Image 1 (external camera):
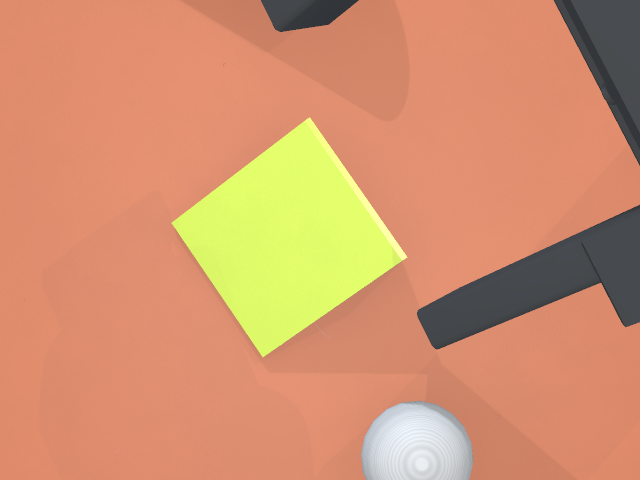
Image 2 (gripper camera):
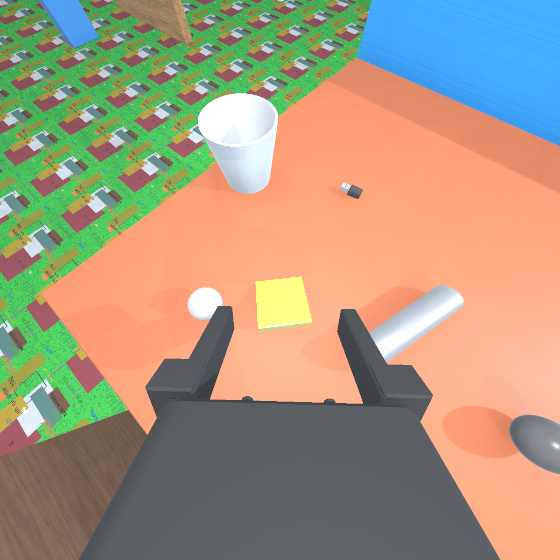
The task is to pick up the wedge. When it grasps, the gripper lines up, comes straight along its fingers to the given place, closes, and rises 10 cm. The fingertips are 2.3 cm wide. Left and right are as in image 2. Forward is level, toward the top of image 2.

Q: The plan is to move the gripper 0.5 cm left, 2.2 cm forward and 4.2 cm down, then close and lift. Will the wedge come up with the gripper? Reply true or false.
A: false

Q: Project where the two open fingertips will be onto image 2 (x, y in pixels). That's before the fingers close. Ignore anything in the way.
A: [238, 303] and [319, 305]

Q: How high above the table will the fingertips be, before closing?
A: 2.6 cm

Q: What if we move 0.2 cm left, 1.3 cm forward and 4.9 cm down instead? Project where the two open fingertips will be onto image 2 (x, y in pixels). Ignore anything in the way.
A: [243, 313] and [322, 315]

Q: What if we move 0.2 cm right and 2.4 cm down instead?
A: [241, 322] and [333, 324]

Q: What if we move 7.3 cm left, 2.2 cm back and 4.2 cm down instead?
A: [164, 348] and [251, 350]

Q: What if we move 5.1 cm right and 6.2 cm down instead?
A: [293, 327] and [370, 329]

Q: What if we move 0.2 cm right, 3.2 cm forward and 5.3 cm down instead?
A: [248, 297] and [323, 298]

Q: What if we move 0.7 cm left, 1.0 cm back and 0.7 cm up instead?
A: [221, 329] and [333, 332]

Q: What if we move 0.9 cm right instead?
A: [244, 317] and [349, 320]

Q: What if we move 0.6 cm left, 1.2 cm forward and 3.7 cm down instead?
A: [236, 312] and [321, 314]
